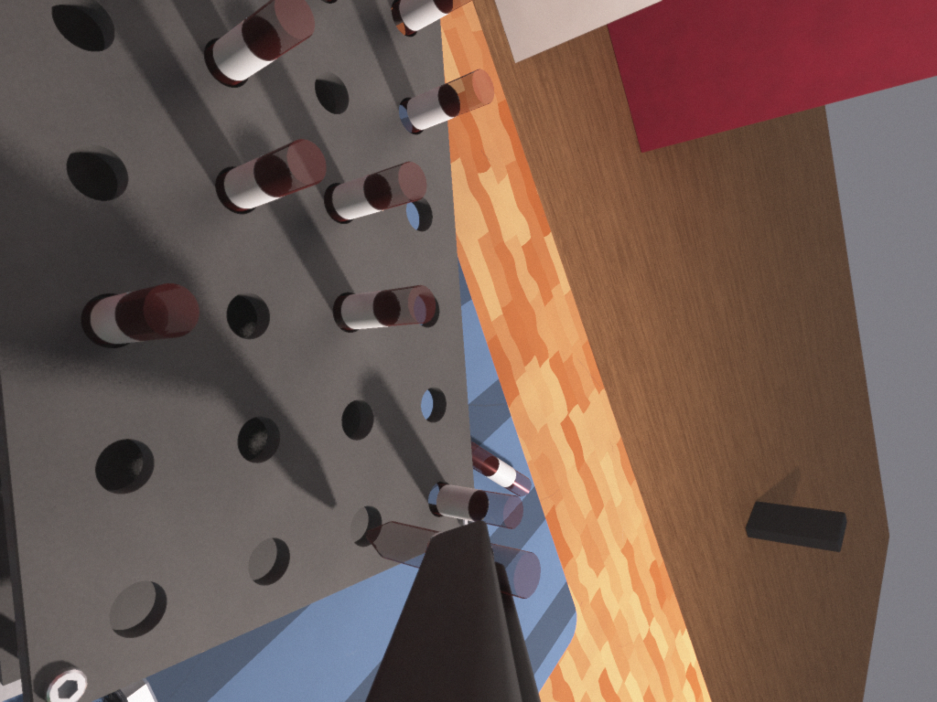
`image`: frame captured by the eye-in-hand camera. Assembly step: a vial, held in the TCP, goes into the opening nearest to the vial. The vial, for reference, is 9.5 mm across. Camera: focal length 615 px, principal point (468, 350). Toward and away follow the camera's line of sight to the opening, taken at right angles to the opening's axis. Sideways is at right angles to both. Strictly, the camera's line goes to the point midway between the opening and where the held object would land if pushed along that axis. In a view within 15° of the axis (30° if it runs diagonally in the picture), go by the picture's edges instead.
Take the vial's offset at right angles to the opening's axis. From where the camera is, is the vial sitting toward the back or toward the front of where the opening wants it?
front
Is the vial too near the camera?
Yes
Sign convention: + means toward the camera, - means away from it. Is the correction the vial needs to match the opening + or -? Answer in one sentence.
The correction is -.
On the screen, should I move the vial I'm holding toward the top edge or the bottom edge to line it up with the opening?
top
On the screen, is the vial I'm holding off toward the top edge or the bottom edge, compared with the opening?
bottom
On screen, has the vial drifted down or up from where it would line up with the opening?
Down
